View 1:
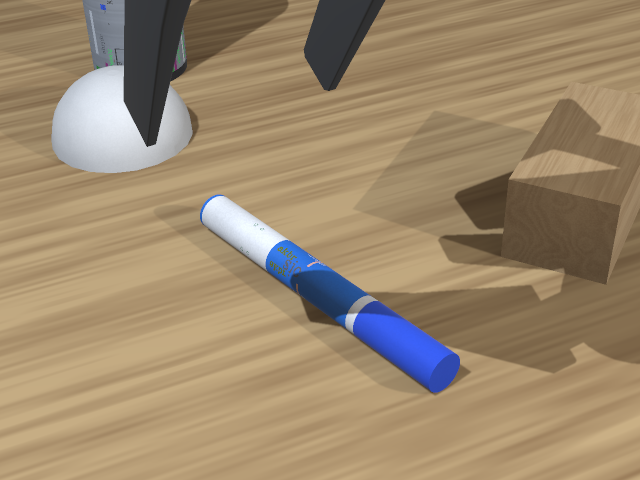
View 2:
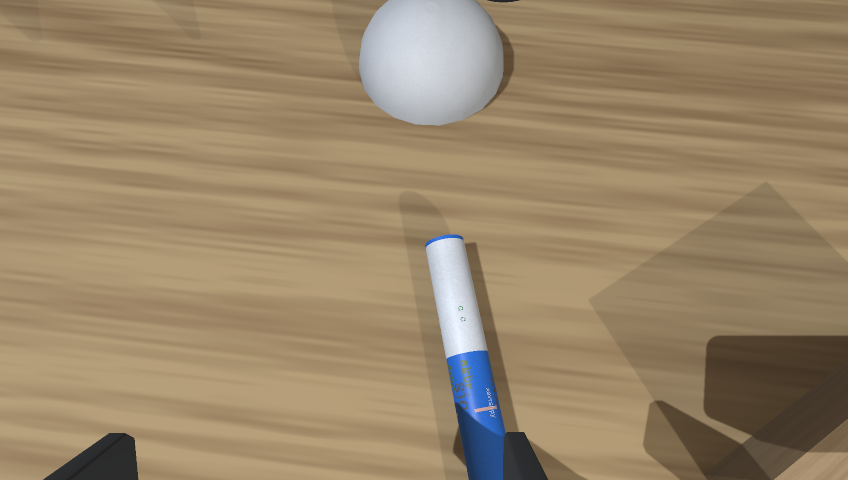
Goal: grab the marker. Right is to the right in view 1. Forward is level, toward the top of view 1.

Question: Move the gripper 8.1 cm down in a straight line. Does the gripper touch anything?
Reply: No
